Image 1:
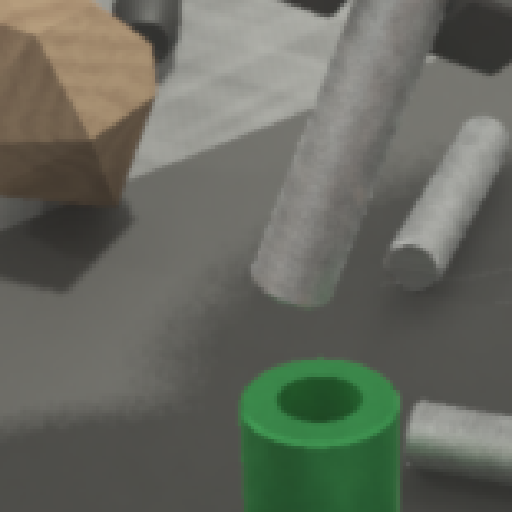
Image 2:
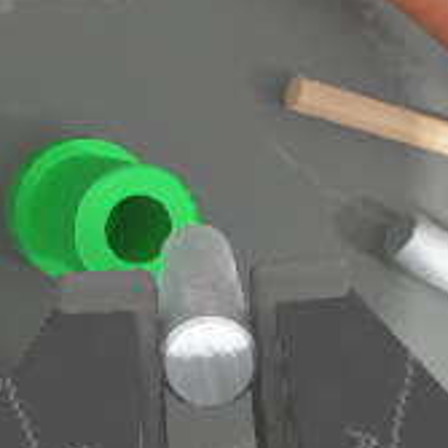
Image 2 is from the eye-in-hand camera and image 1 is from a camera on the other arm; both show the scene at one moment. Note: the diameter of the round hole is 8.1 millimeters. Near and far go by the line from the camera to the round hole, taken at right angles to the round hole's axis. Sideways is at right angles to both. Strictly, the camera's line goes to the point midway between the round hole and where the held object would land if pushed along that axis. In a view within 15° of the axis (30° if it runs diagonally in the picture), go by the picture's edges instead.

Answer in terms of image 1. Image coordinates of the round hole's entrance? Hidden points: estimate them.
[319, 398]
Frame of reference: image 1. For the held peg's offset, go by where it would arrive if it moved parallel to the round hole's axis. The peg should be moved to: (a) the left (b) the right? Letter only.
b
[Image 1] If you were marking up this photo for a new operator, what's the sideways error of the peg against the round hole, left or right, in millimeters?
Left, 2.6 mm
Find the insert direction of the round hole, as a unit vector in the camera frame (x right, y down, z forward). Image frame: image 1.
[-0.07, 0.84, 0.53]
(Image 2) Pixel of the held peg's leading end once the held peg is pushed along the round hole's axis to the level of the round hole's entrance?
[161, 245]
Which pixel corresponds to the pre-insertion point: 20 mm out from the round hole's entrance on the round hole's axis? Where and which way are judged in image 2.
[204, 250]
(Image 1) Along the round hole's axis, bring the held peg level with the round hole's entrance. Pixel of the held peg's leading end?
[292, 386]
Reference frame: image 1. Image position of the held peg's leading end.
[289, 288]
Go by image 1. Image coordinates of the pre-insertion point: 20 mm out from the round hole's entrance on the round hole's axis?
[316, 210]
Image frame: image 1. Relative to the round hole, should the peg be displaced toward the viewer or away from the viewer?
Toward the viewer
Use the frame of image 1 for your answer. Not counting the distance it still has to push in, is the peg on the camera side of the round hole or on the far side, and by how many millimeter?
On the far side, 2.2 mm.
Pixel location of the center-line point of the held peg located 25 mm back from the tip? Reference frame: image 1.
[383, 45]
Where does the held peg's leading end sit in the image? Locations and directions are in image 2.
[196, 257]
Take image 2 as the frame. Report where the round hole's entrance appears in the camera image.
[138, 229]
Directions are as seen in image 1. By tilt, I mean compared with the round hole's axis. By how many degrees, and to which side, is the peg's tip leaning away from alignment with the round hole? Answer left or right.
20 degrees, left
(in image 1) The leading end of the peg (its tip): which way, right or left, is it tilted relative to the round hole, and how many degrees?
Left, 20°
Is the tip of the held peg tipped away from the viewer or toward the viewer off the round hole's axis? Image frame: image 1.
Toward
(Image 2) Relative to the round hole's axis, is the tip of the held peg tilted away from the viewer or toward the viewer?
Away
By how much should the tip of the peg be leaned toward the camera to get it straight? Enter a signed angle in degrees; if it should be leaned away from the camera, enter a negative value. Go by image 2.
18°
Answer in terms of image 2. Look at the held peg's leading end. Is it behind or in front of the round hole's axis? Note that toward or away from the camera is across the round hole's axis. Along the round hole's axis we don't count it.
Behind
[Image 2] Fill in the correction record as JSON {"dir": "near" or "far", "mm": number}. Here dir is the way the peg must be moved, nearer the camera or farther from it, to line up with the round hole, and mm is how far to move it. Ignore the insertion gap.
{"dir": "near", "mm": 3.2}
